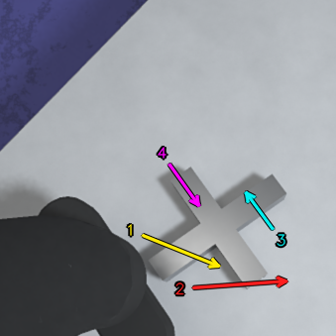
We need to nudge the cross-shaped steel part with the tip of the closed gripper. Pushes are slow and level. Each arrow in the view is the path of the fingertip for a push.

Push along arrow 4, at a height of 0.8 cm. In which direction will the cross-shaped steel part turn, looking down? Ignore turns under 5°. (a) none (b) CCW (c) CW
a
